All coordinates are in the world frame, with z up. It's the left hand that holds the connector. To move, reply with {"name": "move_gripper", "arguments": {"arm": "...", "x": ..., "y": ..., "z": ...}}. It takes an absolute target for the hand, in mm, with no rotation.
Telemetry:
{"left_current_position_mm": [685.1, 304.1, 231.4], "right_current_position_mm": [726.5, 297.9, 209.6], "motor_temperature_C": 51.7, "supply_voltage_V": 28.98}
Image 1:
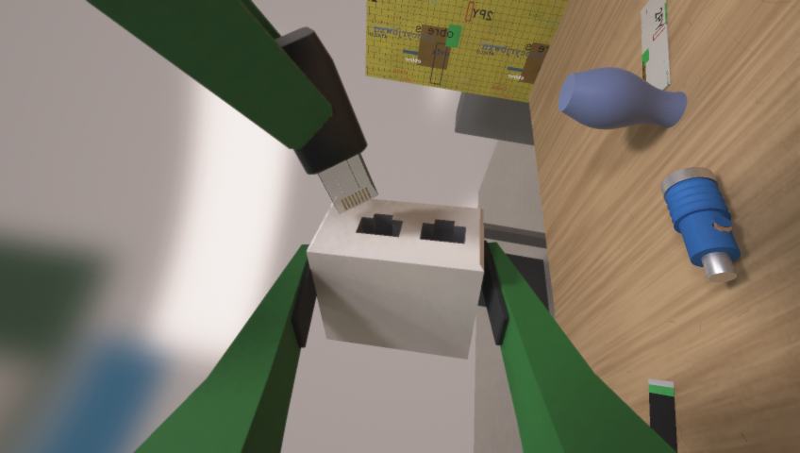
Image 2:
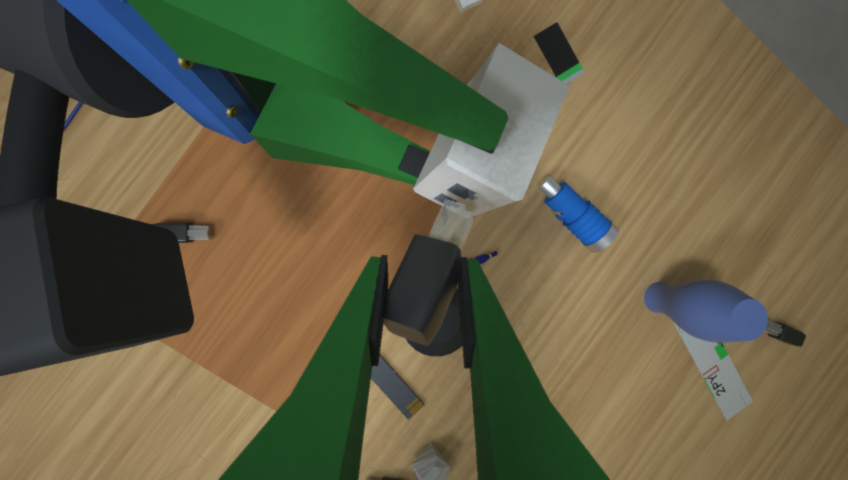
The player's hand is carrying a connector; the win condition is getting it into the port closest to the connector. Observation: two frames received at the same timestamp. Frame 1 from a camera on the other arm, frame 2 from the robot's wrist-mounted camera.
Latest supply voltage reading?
28.98 V
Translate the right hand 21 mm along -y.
{"name": "move_gripper", "arguments": {"arm": "right", "x": 726.5, "y": 276.9, "z": 209.6}}
